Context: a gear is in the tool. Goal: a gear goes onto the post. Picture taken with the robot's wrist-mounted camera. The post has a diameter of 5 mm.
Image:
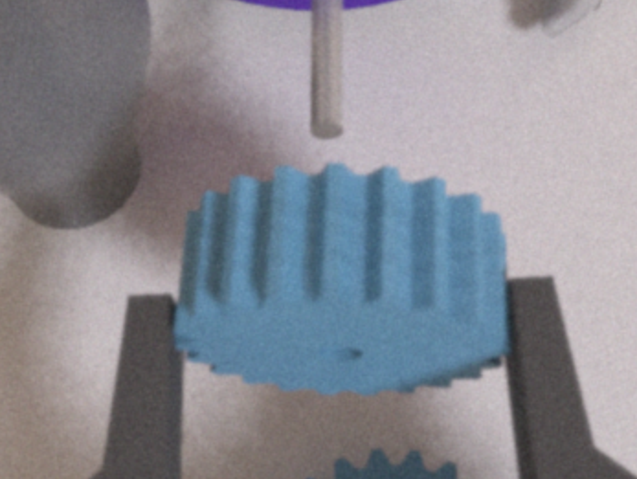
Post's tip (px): (326, 130)
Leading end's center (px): (344, 238)
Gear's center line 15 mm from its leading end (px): (340, 348)
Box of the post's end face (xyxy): [310, 122, 343, 139]
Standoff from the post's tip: 21.4 mm
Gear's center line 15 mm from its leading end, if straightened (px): (345, 348)
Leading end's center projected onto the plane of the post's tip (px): (343, 99)

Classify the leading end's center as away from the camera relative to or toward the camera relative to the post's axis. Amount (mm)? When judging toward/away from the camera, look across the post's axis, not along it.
Toward, 8.4 mm

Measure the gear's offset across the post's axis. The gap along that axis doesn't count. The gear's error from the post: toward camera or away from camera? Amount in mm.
Toward camera, 8.4 mm.

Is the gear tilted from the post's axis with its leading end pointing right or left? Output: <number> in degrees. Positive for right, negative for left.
2

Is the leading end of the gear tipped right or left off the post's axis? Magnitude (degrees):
Right, 2°
